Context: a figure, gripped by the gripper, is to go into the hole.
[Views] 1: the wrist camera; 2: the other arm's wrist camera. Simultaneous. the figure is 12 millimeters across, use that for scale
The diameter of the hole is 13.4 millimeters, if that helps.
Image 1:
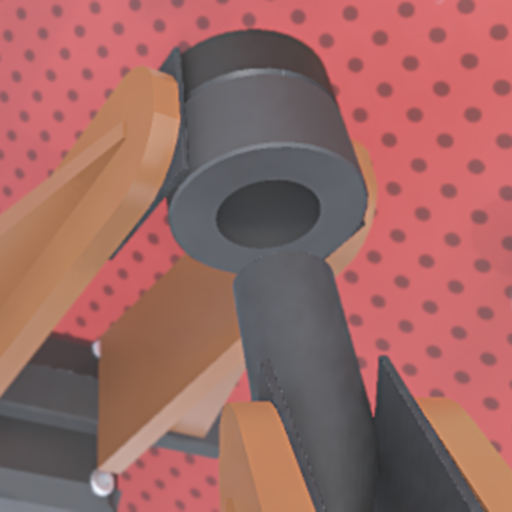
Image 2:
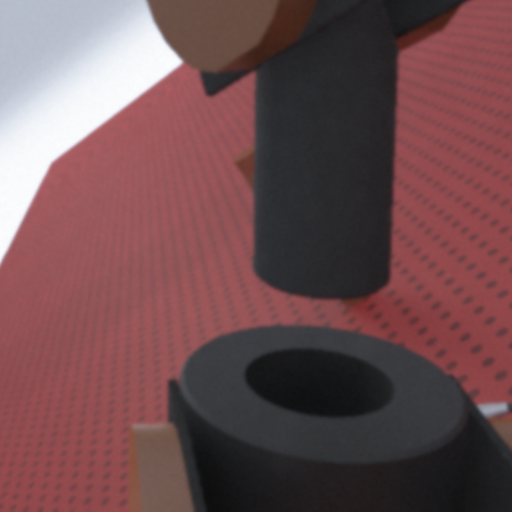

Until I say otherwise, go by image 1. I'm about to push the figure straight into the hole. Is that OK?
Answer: Yes. It's lined up and straight, so guide it straight in.
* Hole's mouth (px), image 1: (268, 215)
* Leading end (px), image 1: (282, 280)
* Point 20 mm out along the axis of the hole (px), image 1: (298, 353)
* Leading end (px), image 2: (320, 276)
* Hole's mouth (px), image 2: (317, 380)
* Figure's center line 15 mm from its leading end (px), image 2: (323, 114)
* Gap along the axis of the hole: 10.1 mm
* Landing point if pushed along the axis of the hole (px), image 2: (317, 380)
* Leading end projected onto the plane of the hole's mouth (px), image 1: (268, 215)
